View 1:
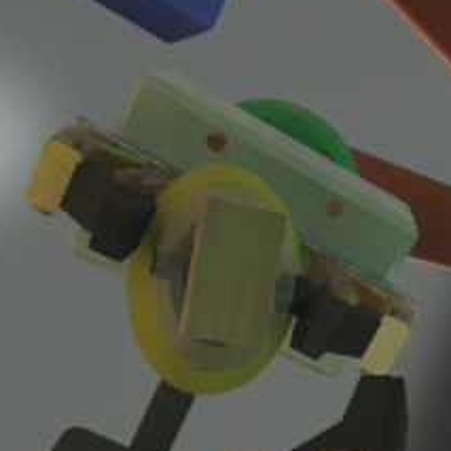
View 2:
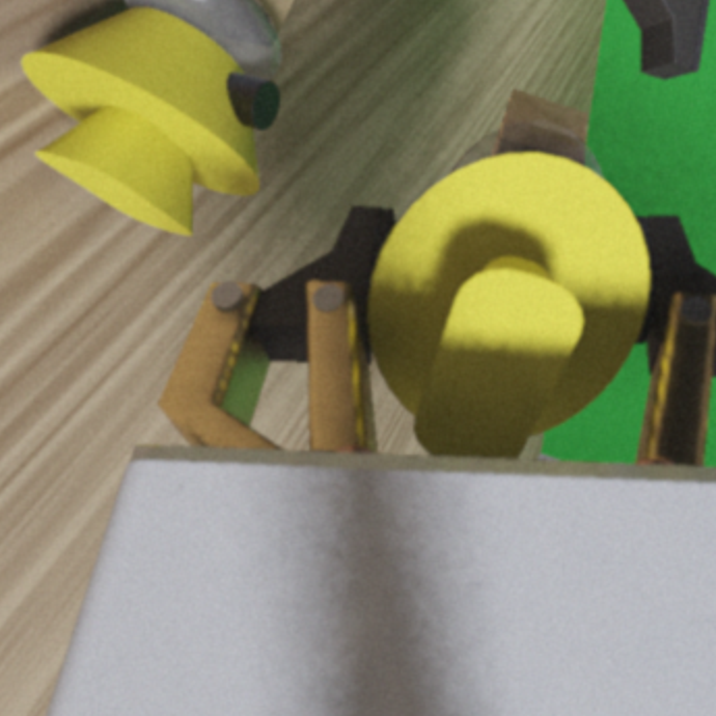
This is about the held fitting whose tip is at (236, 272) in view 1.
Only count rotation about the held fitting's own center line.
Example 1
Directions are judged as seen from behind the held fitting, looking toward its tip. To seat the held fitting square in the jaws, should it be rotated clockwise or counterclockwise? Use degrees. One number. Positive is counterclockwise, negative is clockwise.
16
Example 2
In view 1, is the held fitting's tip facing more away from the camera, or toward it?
toward
